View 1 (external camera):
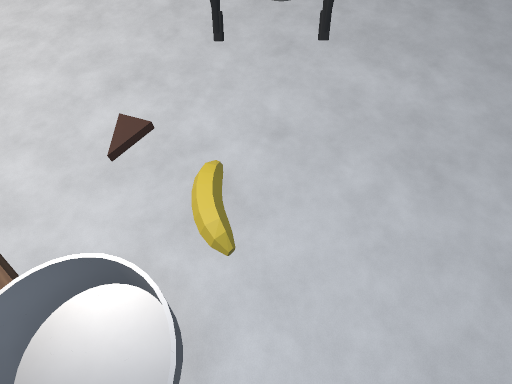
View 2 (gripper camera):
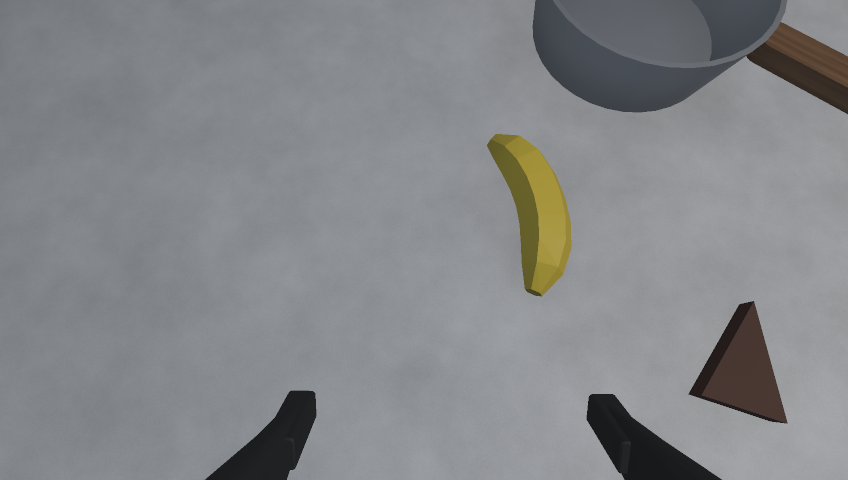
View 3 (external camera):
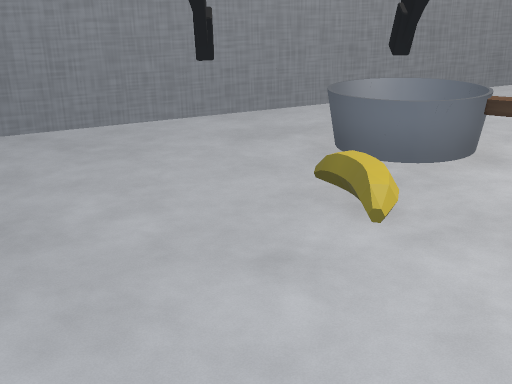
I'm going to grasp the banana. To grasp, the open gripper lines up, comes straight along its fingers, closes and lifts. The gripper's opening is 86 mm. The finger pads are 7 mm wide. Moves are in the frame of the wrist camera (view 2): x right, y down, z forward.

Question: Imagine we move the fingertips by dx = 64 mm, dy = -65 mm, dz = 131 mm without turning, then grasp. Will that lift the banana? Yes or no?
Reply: Yes

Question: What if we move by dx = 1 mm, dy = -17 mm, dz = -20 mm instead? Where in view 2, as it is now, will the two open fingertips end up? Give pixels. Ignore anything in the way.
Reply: (300, 370) and (618, 373)

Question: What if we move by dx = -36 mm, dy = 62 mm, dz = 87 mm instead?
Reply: (289, 458) and (453, 460)
